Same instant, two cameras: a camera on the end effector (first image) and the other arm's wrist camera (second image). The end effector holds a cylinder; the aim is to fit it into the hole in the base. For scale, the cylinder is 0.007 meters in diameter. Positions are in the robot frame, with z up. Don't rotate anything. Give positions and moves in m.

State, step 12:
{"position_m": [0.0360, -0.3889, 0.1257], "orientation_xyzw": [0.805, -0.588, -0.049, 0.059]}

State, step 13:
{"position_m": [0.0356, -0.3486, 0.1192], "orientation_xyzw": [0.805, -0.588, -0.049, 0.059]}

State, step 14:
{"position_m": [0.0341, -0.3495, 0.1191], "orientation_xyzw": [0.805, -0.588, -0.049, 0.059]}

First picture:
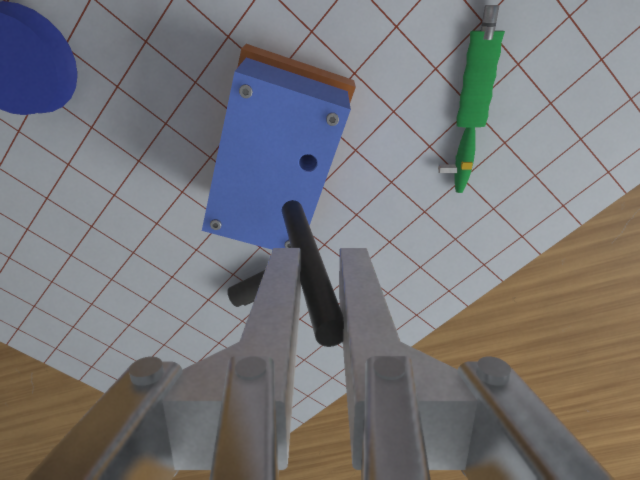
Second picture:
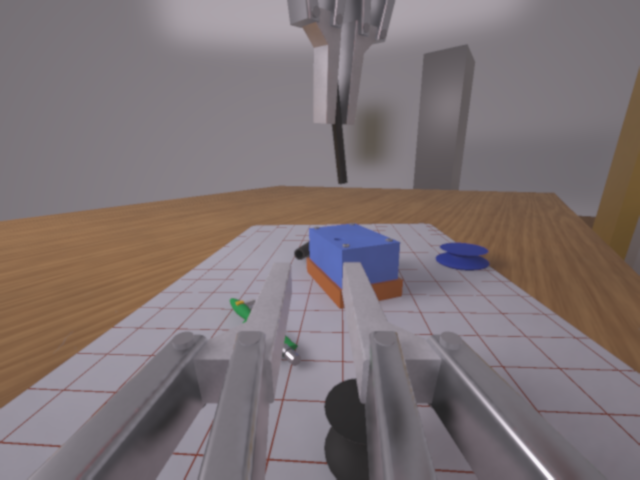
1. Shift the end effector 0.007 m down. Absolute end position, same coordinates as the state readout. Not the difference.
[0.0341, -0.3495, 0.1121]

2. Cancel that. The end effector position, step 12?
[0.0360, -0.3889, 0.1257]
